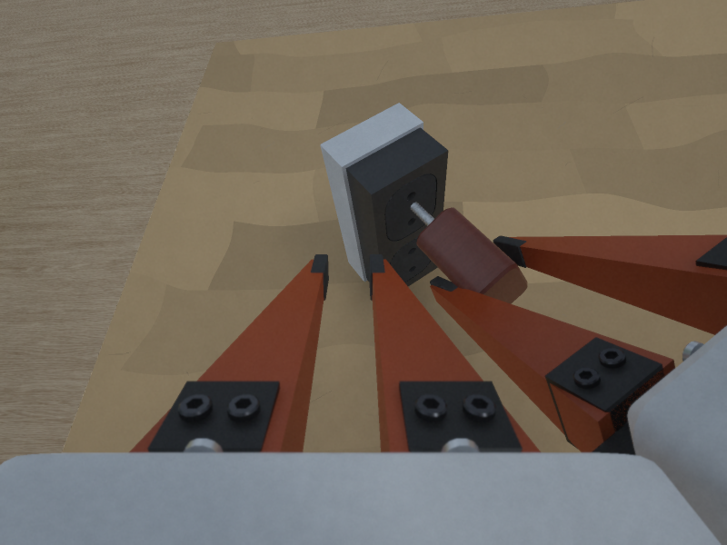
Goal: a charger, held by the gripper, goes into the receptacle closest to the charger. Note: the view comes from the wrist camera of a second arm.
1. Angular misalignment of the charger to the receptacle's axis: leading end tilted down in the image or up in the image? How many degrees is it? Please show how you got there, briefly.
Leading end at (420, 213)
50 mm back along its center line: (495, 286)
If it were straight, that would be at (495, 286)
The difference has a component of 0.0 px up in the image
At about 2.48 px/mm, that's 0.0 / 2.48 = 0.0 mm
Its rear end leans asin(0.0 / 50) = 0° that way
Answer: 0°

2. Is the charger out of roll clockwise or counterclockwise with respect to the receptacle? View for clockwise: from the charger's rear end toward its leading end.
counterclockwise

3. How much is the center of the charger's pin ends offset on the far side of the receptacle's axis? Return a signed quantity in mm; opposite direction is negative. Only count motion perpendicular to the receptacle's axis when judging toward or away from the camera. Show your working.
Leading end at (420, 213), receptacle at (411, 209)
Gap along the axis ≈ 9.2 mm
Pushed straight in, it lands at (409, 201)
Its miss has a component of 7.2 px closer to the camera
Scale that way ≈ 1.09 px/mm
Offset = 7.2 / 1.09 = 6.6 mm
Answer: -6.6

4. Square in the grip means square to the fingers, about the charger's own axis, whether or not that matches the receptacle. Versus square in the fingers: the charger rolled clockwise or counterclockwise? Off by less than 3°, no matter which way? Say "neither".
counterclockwise
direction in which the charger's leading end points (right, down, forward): [-0.54, -0.68, 0.50]
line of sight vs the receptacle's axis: 58°
